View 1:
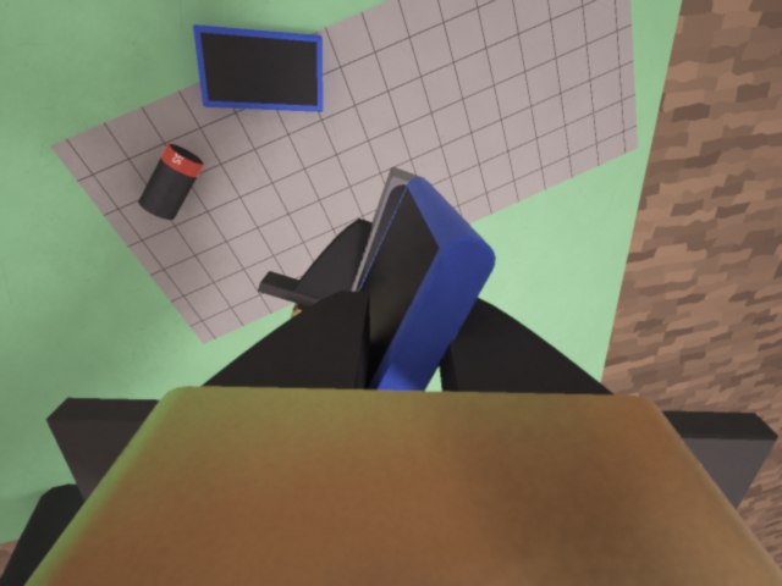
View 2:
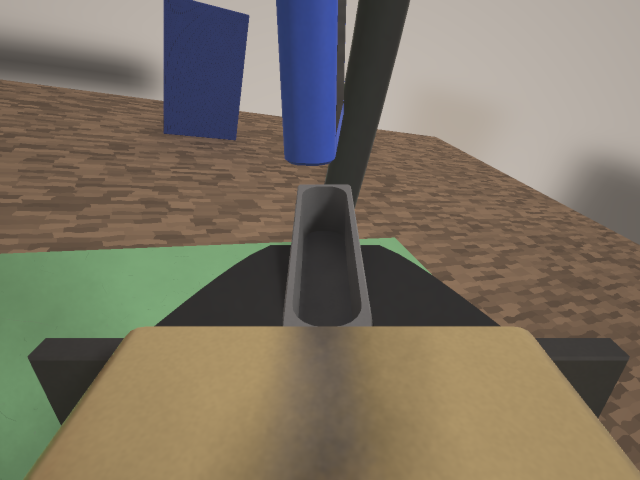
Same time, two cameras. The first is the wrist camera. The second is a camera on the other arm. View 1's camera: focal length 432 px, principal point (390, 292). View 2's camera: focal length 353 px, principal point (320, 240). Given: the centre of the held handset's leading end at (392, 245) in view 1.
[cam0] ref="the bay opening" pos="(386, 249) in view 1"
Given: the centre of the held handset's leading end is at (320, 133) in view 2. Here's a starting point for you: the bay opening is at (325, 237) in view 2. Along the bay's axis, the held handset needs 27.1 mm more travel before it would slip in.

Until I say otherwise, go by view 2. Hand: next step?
Swing the held handset's tail end 6° toward the camera, pivoting on its tip. Turn it 5° counterclockwise, as seen from its tail end. Shift the held handset 12.5 mm toward the camera. Then slide it straight in.
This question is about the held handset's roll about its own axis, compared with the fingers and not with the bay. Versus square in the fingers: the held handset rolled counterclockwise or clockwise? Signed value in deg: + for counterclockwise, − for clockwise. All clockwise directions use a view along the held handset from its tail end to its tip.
-24
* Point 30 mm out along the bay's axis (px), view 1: (386, 273)
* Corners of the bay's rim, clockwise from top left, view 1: (394, 180), (425, 191), (379, 308), (351, 299)
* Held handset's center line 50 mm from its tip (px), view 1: (398, 283)
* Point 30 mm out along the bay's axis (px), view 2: (326, 137)
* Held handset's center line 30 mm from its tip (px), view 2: (320, 5)
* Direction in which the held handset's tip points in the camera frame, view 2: [0.00, 0.88, 0.48]
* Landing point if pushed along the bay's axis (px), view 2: (320, 215)
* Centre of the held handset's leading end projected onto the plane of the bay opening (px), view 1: (392, 226)
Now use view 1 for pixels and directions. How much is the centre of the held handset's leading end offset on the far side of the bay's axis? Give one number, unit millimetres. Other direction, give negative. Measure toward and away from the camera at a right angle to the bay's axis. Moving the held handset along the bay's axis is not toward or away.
-12.3
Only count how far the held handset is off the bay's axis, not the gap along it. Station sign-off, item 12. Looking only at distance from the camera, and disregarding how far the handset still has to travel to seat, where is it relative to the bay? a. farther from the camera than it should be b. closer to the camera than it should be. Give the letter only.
b
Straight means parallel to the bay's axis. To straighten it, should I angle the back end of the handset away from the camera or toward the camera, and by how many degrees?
Away from the camera, 6 degrees
